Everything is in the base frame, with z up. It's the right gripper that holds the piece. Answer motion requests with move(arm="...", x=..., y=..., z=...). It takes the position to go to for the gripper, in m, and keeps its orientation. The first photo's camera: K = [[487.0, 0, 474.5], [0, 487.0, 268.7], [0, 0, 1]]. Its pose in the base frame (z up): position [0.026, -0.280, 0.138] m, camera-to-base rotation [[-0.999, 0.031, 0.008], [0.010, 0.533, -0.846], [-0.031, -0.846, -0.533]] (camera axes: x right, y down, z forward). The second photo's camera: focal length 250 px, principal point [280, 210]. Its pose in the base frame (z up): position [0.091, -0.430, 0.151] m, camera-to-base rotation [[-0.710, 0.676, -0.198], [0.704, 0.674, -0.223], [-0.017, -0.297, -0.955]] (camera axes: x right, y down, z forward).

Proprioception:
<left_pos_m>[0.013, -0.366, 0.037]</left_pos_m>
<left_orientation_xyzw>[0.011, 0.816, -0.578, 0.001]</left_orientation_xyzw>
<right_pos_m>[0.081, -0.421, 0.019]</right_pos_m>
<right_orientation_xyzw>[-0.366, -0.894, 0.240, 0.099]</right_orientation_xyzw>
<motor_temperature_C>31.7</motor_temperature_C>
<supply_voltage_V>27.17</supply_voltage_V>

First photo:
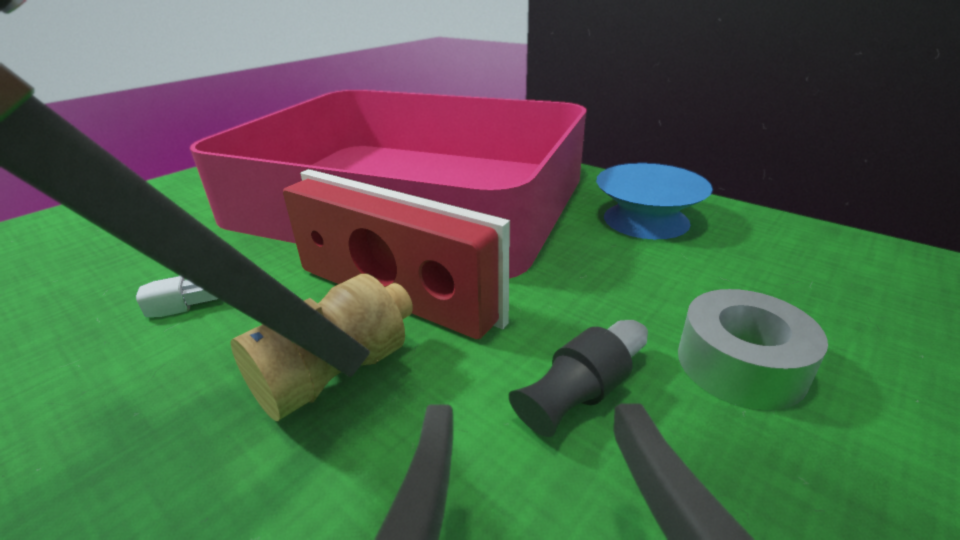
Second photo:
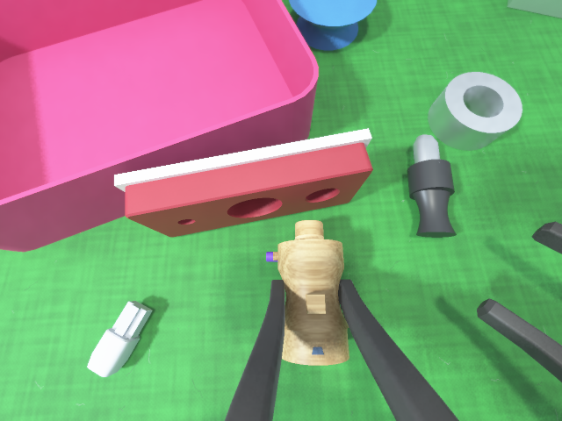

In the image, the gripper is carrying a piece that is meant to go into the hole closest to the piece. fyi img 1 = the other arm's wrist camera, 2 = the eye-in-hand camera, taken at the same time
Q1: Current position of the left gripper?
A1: [0.013, -0.366, 0.037]
